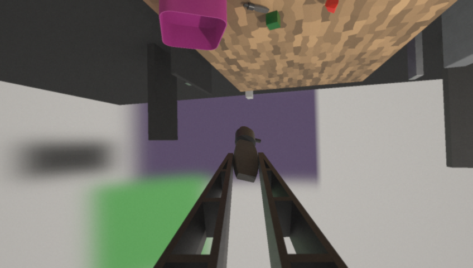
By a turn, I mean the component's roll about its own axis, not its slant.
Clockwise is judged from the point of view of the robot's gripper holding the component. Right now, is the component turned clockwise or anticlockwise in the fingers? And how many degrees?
clockwise, 17°
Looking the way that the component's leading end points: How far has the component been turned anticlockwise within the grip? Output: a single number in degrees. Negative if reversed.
-17
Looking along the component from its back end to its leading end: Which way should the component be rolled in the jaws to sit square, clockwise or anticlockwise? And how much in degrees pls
anticlockwise, 17°
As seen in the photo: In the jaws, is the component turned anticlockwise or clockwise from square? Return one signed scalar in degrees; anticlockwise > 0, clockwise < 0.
-17
